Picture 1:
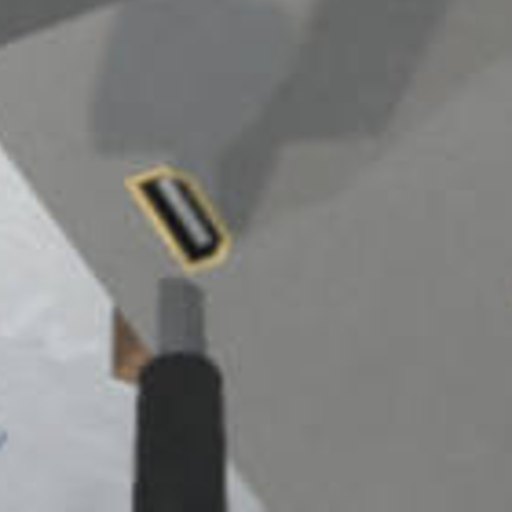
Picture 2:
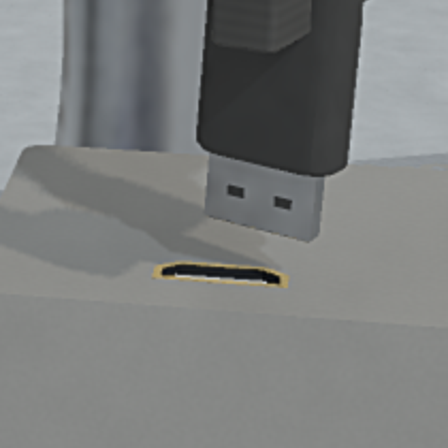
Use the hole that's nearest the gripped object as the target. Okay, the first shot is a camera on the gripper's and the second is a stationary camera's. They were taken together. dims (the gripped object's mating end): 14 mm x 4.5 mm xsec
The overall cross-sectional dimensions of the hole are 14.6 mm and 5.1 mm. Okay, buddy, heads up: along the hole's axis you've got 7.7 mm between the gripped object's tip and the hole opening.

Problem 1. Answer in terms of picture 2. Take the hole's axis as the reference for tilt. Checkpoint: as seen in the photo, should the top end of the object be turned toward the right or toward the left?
left
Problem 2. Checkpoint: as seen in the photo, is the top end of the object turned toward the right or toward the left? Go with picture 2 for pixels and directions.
right
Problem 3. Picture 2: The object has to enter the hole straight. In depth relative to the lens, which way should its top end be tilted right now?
Away from the lens
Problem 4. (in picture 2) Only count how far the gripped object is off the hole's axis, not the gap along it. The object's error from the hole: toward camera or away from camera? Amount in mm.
Toward camera, 2.8 mm.
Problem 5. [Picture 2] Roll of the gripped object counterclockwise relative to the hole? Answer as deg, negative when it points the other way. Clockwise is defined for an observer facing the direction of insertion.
-22
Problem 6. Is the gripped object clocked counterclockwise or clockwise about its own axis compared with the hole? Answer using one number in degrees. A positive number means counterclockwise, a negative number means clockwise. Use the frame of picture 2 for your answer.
-22
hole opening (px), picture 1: (184, 217)
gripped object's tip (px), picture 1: (183, 316)
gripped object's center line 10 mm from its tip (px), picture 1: (182, 413)
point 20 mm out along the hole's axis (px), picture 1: (190, 396)
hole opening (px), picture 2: (221, 273)
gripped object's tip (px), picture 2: (263, 224)
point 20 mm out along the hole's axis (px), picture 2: (228, 119)
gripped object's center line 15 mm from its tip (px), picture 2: (274, 109)
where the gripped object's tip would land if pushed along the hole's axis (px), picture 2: (260, 283)
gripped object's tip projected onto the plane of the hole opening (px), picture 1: (181, 252)
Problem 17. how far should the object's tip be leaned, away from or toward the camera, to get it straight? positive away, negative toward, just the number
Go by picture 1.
+4°
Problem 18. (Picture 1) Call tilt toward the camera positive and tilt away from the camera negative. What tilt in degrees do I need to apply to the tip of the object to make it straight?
-4°
